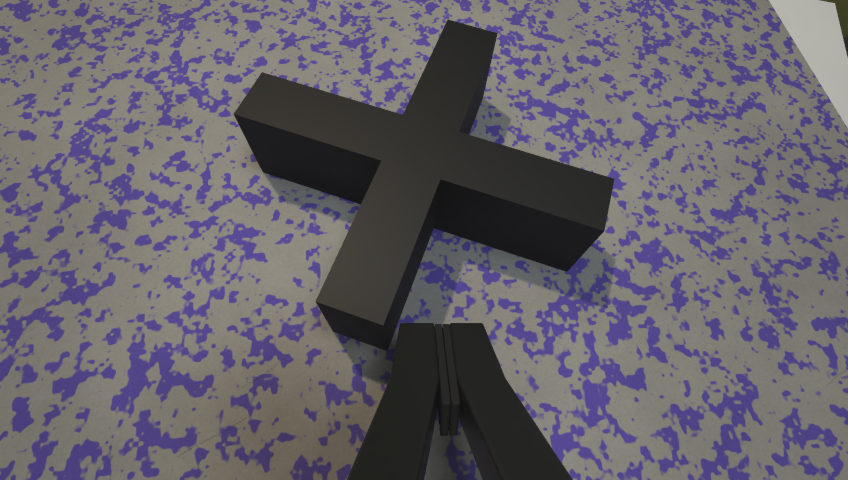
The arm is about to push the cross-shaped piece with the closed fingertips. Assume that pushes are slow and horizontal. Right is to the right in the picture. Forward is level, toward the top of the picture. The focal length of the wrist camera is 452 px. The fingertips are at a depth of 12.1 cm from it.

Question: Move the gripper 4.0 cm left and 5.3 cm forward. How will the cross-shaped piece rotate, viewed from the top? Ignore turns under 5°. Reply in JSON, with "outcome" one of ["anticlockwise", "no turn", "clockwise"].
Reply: {"outcome": "clockwise"}
